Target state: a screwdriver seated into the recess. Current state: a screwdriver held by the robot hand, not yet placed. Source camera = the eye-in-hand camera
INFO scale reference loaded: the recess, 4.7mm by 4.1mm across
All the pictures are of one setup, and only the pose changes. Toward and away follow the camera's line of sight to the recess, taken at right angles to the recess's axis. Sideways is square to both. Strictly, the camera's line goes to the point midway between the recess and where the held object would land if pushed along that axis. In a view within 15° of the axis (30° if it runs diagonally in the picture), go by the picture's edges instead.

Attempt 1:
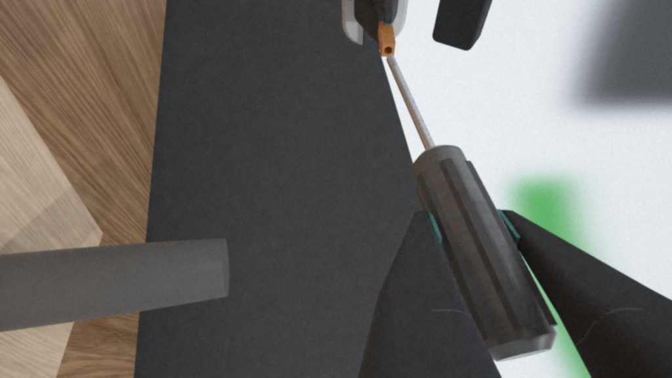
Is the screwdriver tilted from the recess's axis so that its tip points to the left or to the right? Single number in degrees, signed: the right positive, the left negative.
-10
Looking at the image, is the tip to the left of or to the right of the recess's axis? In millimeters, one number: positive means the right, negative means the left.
0
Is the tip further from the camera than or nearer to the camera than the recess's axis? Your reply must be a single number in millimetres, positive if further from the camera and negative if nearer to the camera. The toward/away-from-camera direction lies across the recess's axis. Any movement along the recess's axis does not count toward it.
-1

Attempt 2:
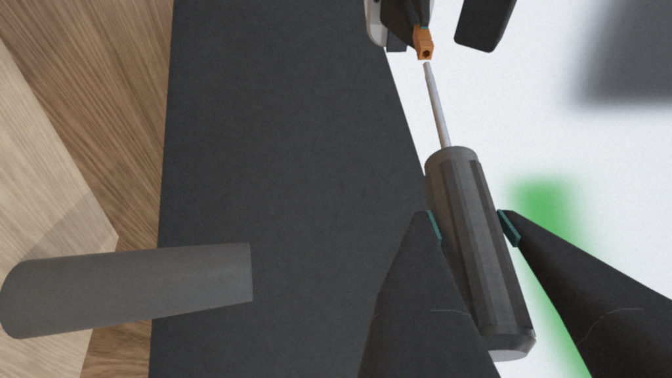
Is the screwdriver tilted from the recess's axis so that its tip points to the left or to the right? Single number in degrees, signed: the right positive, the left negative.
0
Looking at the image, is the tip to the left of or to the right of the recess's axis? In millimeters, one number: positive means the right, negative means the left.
-1
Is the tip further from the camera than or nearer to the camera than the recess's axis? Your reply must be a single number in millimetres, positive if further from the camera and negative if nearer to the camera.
3
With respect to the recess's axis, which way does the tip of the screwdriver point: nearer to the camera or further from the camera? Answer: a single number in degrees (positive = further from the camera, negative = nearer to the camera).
3

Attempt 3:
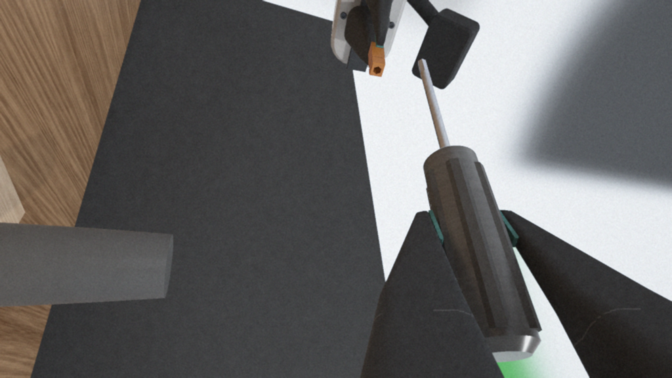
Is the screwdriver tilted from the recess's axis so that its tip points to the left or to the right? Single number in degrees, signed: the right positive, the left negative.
-2
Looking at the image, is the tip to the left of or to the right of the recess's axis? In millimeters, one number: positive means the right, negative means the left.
23
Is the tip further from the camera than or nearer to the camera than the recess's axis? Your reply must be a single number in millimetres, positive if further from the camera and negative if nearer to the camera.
0
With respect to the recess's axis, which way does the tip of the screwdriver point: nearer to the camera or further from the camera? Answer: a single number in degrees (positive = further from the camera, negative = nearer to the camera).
-2

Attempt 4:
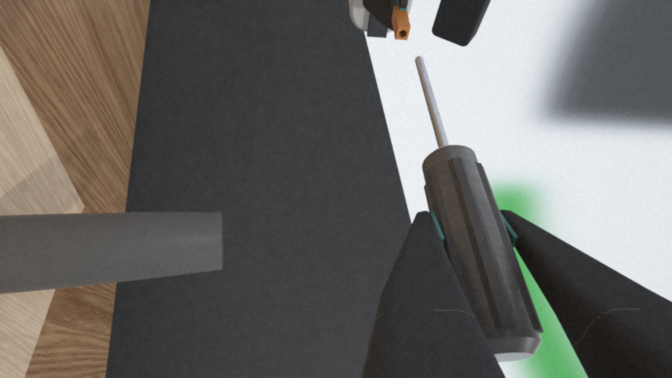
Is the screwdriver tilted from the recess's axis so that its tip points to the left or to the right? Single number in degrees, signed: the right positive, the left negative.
-2
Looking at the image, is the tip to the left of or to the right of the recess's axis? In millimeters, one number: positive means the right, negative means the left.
5
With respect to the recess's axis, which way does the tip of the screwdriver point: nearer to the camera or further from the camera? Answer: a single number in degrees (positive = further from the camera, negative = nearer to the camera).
1

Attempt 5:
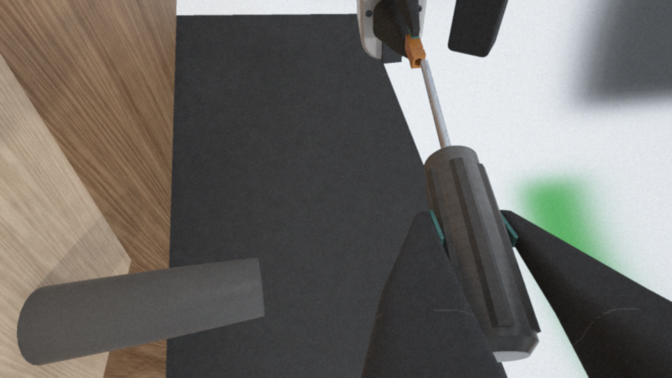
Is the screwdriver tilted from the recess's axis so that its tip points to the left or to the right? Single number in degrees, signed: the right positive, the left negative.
3
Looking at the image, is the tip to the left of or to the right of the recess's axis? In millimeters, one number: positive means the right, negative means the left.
2
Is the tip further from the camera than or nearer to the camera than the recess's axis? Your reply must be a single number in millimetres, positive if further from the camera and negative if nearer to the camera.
-3

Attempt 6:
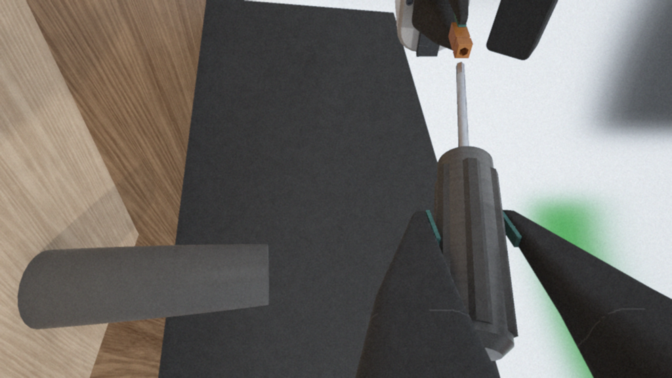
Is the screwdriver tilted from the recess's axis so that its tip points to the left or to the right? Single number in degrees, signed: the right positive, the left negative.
7
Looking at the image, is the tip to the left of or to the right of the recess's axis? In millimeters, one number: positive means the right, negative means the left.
-3
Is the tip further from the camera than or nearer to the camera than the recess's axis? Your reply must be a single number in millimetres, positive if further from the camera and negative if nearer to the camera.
6
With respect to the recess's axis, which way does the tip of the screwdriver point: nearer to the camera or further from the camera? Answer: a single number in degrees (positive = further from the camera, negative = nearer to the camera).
4

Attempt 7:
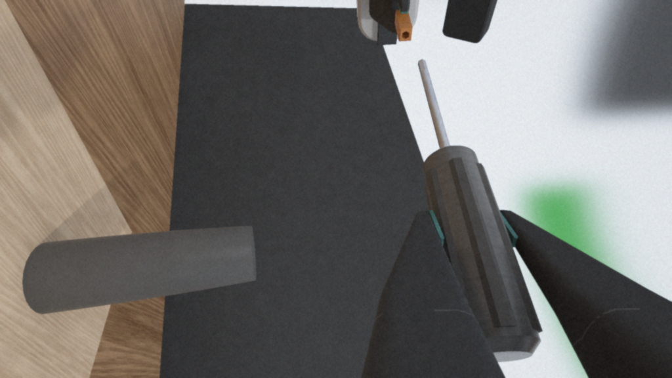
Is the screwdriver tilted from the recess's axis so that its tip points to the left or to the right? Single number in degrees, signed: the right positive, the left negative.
0
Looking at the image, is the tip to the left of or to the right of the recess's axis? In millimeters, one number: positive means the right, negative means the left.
4
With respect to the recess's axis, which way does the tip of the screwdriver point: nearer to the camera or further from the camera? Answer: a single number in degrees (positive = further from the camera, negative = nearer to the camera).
0

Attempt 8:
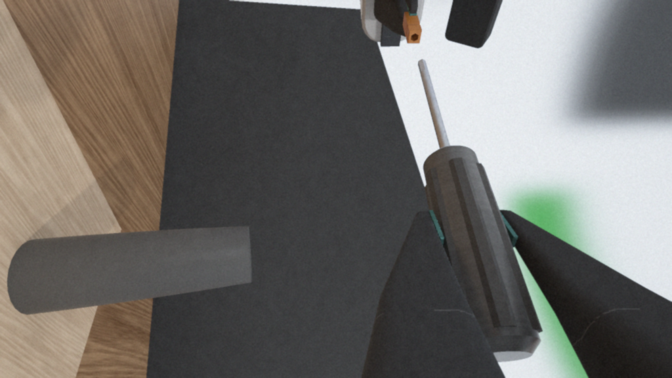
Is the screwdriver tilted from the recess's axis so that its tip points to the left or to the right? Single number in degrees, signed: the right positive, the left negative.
0
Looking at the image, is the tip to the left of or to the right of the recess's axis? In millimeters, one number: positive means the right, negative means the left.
0
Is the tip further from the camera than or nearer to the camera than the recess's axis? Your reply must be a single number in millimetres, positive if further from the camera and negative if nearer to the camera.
0
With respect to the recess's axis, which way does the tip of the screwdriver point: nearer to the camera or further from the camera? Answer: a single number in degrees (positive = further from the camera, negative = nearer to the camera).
0
